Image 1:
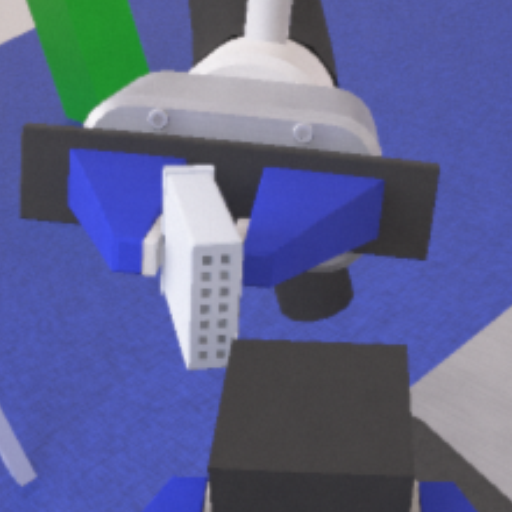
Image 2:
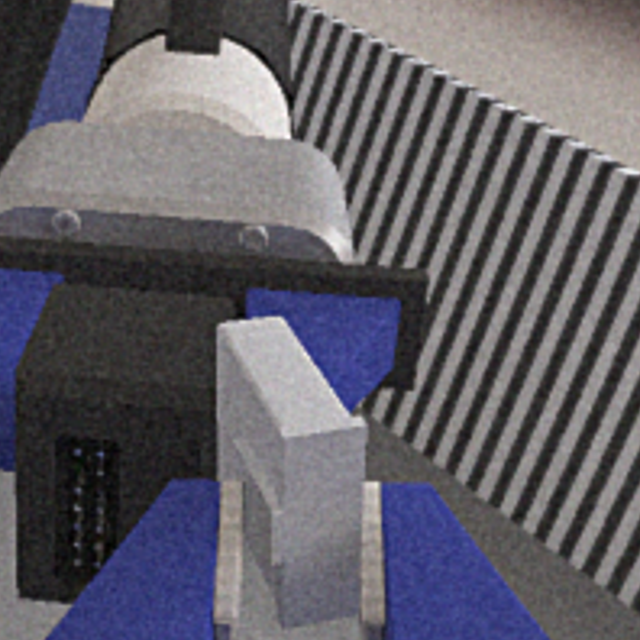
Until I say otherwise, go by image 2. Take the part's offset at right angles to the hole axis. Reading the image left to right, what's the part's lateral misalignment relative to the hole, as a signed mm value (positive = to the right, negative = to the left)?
+18.1 mm
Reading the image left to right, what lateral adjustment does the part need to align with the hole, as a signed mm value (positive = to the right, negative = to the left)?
-18.1 mm
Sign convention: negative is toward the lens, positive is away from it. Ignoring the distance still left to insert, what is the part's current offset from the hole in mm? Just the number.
-23.6
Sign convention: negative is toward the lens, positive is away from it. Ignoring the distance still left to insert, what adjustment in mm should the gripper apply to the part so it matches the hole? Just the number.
23.6
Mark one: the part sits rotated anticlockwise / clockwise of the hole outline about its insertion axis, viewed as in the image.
anticlockwise
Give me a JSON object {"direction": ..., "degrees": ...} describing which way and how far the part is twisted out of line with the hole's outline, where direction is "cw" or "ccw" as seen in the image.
{"direction": "ccw", "degrees": 4.7}
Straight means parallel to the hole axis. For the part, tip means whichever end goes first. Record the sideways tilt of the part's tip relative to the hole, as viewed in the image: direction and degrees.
Left, 18.4°
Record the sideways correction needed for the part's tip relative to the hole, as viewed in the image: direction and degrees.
Right, 18.4°
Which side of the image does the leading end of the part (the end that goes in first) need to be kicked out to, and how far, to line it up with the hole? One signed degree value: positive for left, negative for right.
-18.4°
